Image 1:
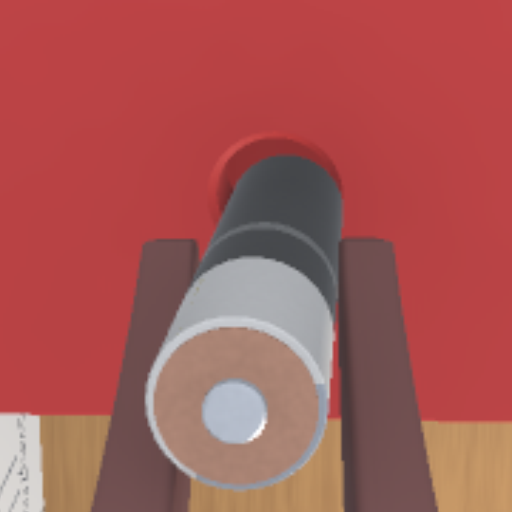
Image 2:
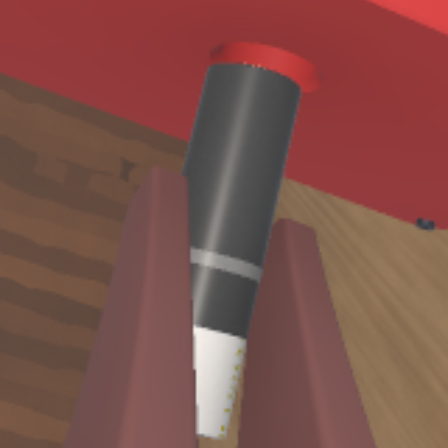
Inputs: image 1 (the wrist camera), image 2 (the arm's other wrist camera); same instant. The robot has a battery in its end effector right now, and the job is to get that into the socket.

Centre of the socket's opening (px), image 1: [275, 197]
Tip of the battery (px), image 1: [287, 208]
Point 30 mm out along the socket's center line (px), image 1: [261, 304]
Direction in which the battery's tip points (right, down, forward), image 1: [0.05, -0.13, 0.99]
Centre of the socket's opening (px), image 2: [266, 68]
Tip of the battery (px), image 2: [254, 78]
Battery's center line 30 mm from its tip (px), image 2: [207, 279]
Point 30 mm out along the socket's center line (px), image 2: [216, 263]
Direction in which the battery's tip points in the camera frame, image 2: [0.23, -0.94, 0.26]
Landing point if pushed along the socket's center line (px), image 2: [258, 63]
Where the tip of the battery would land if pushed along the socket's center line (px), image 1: [287, 201]
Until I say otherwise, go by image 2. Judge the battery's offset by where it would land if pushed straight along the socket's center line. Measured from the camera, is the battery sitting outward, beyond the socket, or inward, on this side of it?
Inward
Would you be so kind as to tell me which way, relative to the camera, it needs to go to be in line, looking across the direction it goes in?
Away from the camera
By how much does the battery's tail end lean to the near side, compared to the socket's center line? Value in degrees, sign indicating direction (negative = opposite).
-4
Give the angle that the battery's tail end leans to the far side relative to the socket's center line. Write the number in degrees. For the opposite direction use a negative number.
+4
